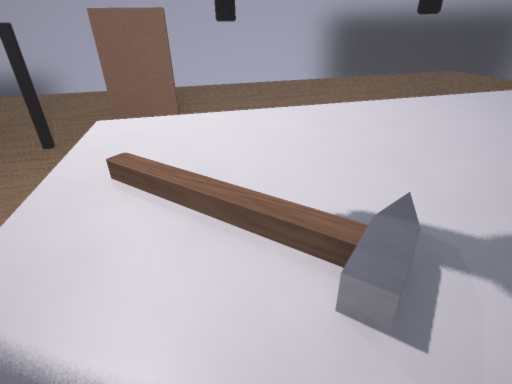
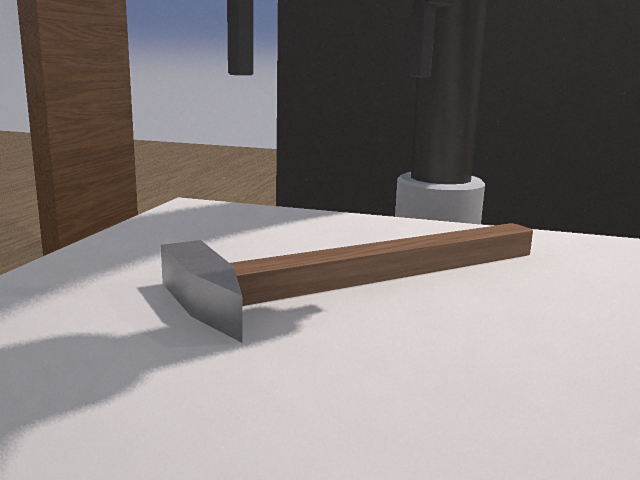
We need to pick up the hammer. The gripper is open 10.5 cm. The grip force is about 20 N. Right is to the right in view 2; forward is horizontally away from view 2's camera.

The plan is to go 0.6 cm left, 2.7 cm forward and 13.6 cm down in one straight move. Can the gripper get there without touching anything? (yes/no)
no
